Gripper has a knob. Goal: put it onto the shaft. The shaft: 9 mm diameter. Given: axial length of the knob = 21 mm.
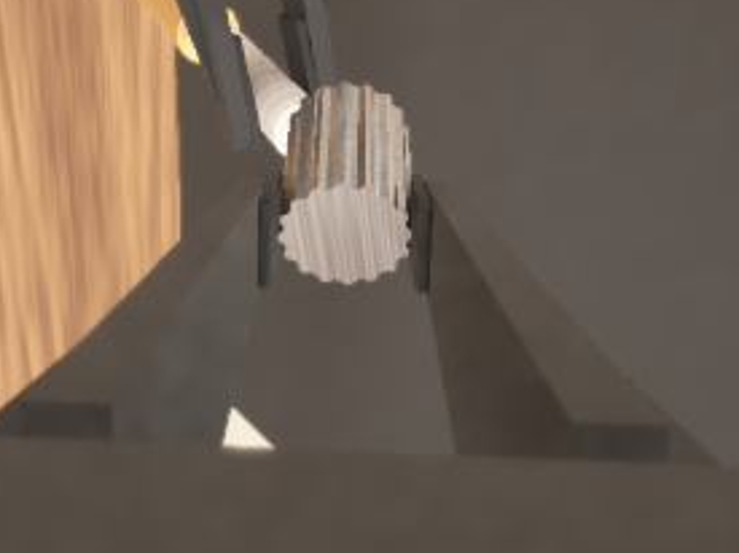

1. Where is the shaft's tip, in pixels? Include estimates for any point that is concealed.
[305, 135]

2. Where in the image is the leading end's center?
[347, 131]

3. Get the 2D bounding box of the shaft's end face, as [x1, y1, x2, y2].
[289, 118, 322, 151]

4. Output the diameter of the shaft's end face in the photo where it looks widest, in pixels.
36 px

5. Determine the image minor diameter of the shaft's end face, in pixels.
31 px

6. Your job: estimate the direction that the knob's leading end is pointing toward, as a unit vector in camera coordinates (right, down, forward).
[0.06, -0.62, 0.79]

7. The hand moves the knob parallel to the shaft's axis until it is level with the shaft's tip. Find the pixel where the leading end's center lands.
[315, 101]

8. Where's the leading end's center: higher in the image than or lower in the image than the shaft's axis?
Higher

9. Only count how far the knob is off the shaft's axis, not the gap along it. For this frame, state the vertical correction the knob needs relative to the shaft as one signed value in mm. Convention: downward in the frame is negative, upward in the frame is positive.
-5.2 mm

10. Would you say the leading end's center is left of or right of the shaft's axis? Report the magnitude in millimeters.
Right, 1.5 mm

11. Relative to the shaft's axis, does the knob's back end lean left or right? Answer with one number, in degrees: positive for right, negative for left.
-21.4

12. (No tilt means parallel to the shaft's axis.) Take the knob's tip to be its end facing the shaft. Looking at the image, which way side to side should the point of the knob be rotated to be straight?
Left

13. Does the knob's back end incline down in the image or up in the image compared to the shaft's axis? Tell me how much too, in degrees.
Down, 15.4 degrees

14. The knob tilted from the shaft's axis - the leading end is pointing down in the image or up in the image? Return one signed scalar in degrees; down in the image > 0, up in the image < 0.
-15.4
